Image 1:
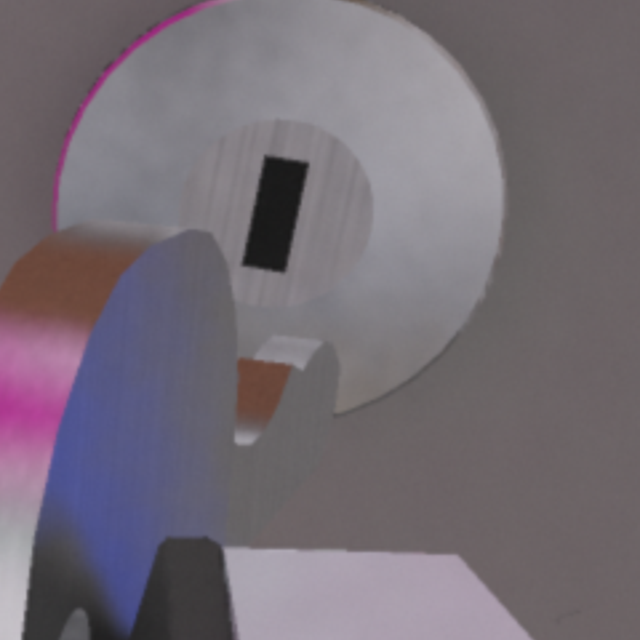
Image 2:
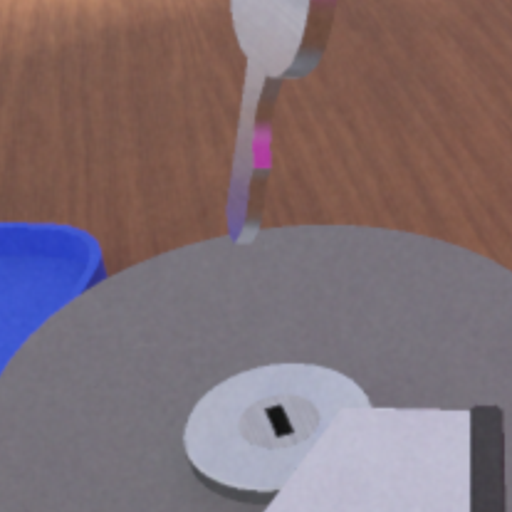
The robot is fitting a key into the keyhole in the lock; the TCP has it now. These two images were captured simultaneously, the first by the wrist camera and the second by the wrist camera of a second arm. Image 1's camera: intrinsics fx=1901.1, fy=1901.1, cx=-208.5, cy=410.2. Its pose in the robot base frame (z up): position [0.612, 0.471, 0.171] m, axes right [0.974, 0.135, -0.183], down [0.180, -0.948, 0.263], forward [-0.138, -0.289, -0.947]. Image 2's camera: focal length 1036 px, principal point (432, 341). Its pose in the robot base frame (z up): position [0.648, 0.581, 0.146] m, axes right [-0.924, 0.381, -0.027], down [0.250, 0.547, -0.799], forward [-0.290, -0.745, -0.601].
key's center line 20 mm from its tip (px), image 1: (225, 465)
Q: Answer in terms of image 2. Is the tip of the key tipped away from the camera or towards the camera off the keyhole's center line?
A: towards
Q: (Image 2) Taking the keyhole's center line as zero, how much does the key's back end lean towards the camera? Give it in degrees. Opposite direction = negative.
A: -3
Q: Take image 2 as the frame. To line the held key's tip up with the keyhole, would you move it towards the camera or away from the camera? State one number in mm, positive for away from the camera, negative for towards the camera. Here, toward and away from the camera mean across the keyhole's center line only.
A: -3.5
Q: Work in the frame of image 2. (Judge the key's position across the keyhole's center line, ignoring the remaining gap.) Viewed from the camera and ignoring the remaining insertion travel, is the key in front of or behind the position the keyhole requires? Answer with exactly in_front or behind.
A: behind
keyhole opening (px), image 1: (275, 214)
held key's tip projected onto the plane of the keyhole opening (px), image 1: (278, 267)
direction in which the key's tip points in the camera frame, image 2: [-0.23, 0.84, 0.50]
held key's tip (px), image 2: (240, 239)
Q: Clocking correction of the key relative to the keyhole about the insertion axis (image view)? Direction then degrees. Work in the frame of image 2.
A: CW 6 deg
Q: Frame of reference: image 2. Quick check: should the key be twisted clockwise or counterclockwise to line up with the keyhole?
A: clockwise
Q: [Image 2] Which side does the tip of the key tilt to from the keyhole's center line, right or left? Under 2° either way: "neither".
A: left
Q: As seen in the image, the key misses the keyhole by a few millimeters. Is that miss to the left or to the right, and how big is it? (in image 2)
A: To the left, 1.6 mm
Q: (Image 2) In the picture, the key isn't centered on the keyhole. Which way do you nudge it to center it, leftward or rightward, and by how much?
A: Rightward, 1.6 mm
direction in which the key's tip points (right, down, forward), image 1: [0.44, -0.20, 0.87]
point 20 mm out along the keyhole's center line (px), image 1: (294, 268)
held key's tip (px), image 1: (314, 383)
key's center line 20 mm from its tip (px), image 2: (259, 113)
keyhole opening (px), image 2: (279, 420)
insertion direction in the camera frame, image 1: [0.18, -0.26, 0.95]
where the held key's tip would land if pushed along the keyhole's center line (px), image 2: (267, 409)
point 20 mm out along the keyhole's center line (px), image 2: (264, 323)
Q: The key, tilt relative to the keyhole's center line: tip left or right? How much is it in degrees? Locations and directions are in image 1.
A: 16° right
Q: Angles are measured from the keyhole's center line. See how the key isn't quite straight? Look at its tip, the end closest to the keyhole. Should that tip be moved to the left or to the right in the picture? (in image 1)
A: Left
